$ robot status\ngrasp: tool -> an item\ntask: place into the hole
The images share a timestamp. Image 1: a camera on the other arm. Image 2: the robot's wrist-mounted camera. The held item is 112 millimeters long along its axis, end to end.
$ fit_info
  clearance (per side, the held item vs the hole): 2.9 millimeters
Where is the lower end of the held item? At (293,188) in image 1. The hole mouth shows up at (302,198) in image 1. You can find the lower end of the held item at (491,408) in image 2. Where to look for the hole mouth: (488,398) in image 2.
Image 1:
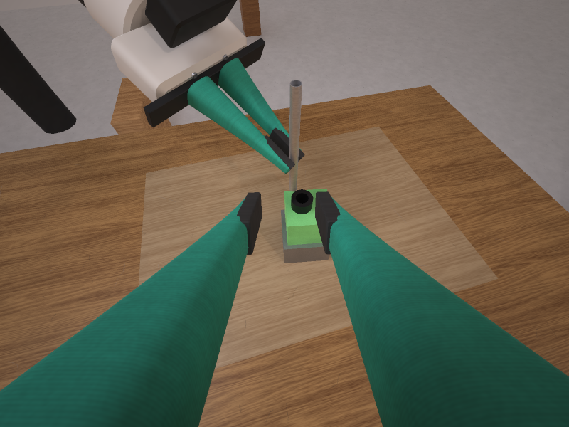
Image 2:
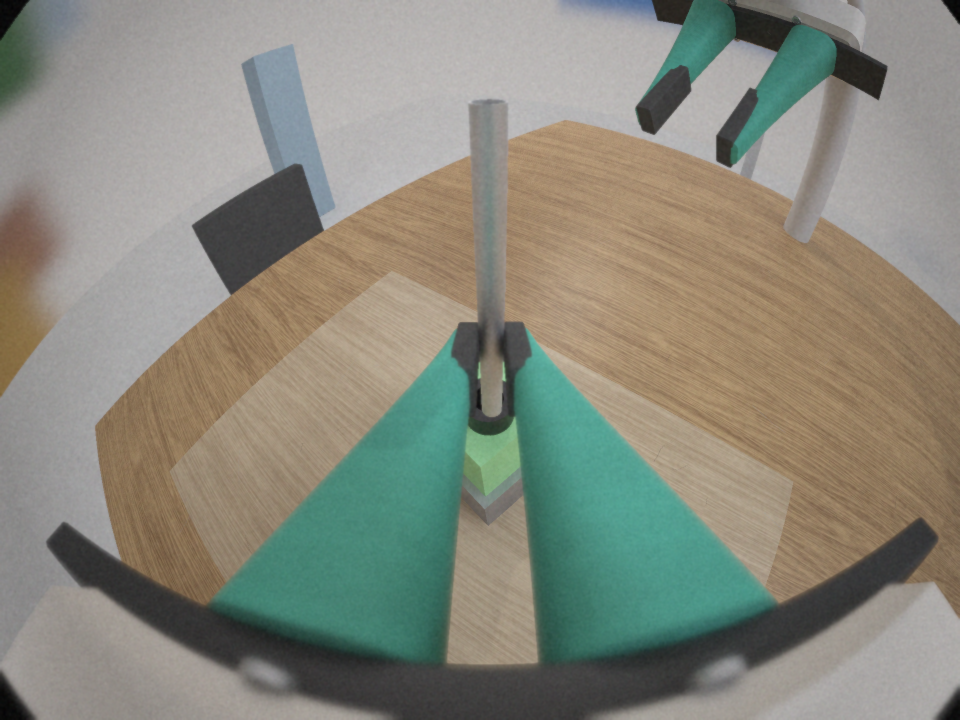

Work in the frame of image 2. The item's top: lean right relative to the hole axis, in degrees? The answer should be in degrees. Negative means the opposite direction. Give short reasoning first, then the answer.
Bottom at (491,408)
50 mm back along its center line: (491,318)
If it were straight, that would be at (486,322)
The difference has a component of 5.1 px right
At about 3.37 px/mm, that's 5.1 / 3.37 = 1.5 mm
Its top leans asin(1.5 / 50) = 2° that way, so its bottom points left
Answer: +2
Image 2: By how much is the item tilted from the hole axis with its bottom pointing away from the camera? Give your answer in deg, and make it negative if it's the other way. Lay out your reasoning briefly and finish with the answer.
If it were straight, the item would be seen about 31° from end-on
It's seen about 32° from end-on
Its top leans 32 - 31 = 1° away from the camera, so its bottom points towards the camera
Answer: -1
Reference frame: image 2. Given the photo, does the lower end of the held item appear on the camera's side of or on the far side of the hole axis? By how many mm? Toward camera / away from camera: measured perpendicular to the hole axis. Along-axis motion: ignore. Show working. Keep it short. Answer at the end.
Image 2: bottom at (491,408), hole at (488,398)
Image 1: bottom at (293,188), hole at (302,198)
Let g be the gap along the axis, d the offset away from image 2's camera, and s the offset to the right in image 2
s ≈ 1.2 mm
In image 2 it looks -4.3 mm out along the axis: 0.53 g + 0.85 d - 0.01 s = -4.3
In image 1 it looks 9.2 mm out along the axis: 0.6 g - 0.38 d - 0.7 s = 9.2
Solving: g = 9.7 mm, d = -11.1 mm
Answer: 11.1 mm to the camera's side
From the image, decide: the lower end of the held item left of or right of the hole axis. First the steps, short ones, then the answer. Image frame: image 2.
Bottom at (491,408), hole at (488,398)
Gap along the axis ≈ 9.6 mm
Pushed straight in, it lands at (492,419)
Its miss has a component of 2.7 px right
Scale that way ≈ 2.29 px/mm
Offset = 2.7 / 2.29 = 1.2 mm
Answer: right
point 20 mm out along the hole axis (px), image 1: (303,186)
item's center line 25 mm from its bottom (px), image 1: (293,172)
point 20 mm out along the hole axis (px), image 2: (486,371)
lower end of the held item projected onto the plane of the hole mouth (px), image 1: (292,194)
